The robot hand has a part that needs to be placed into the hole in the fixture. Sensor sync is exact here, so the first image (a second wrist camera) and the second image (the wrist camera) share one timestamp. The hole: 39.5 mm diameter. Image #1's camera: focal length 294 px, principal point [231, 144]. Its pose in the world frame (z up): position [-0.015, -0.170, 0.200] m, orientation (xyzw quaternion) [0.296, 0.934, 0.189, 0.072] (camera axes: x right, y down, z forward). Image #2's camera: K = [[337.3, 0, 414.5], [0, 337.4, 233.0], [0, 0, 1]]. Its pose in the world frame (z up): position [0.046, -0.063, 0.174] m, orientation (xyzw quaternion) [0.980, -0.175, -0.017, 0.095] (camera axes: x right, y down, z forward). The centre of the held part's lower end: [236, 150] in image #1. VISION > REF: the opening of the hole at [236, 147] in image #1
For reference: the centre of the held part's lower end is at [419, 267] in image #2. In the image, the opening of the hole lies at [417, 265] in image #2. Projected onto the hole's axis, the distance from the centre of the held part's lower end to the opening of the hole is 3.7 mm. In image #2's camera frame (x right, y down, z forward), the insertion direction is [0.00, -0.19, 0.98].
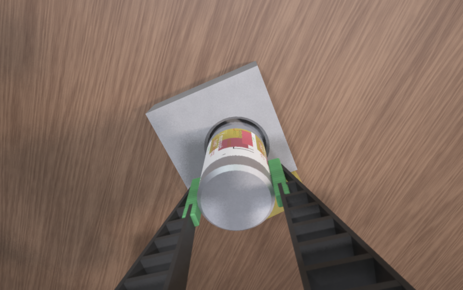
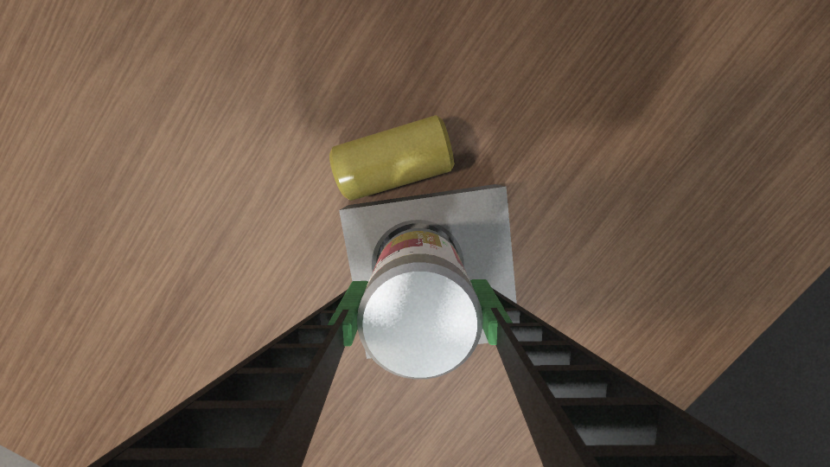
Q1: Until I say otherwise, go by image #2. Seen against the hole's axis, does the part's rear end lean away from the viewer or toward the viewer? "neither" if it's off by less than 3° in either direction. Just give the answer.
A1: neither
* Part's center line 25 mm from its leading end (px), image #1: [236, 168]
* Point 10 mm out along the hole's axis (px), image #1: [236, 154]
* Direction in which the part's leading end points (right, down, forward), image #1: [0.02, -0.39, 0.92]
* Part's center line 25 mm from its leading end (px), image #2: [419, 286]
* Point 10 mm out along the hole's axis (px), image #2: [417, 271]
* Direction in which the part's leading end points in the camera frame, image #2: [0.01, -0.19, 0.98]
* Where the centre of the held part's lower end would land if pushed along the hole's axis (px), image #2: [418, 264]
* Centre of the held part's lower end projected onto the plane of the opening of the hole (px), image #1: [236, 148]
